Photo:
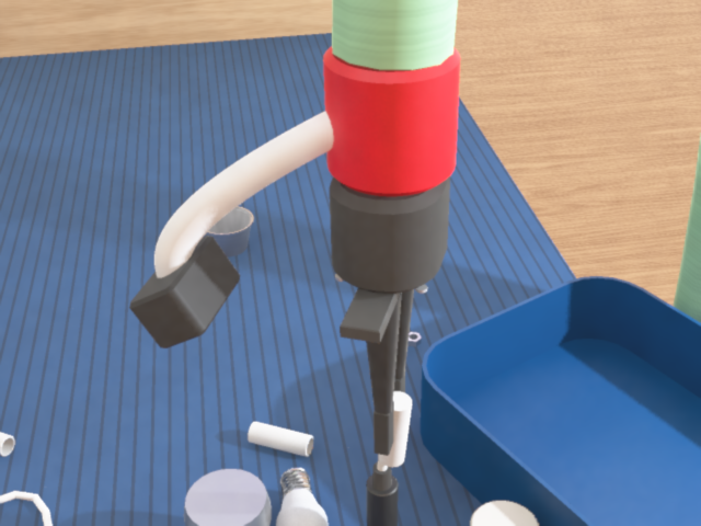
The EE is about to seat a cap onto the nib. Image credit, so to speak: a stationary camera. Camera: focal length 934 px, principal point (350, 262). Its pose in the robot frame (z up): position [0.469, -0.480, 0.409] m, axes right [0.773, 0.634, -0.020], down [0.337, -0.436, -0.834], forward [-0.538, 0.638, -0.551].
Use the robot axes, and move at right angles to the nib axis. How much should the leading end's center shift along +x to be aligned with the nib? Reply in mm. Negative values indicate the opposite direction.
-4.3
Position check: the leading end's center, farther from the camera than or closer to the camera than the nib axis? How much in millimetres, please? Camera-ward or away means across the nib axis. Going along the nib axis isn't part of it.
1.2 mm closer
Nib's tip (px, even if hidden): (382, 456)
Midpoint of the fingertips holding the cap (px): (389, 430)
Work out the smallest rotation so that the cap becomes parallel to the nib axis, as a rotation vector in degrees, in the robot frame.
[1, -5, 0]
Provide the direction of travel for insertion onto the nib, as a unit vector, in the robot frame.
[0.00, 0.00, -1.00]
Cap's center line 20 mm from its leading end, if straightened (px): (391, 427)
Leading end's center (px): (391, 457)
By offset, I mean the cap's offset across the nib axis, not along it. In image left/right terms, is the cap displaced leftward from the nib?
No
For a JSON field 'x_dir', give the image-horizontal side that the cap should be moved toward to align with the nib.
left
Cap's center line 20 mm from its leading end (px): (394, 428)
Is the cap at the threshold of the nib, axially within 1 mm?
Yes
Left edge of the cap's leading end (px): (378, 456)
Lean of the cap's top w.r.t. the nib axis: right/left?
Right
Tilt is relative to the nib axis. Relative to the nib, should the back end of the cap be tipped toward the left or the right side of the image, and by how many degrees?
Toward the left side, 5 degrees
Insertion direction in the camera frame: [0.02, 0.83, 0.55]
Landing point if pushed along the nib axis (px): (391, 458)
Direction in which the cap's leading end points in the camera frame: [-0.06, 0.81, 0.58]
